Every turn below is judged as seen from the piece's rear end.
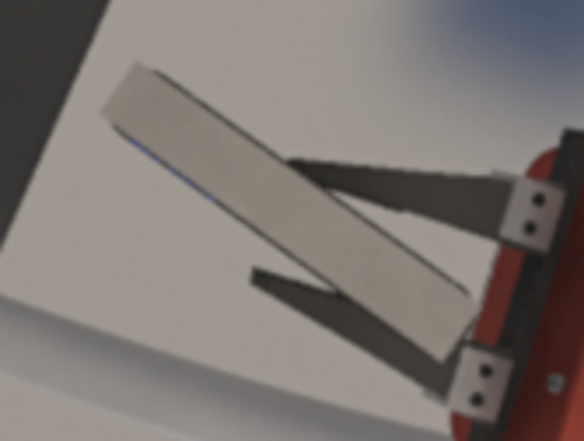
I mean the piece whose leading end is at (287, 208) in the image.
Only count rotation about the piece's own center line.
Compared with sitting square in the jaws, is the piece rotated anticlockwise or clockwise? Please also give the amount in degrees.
Anticlockwise, 17°
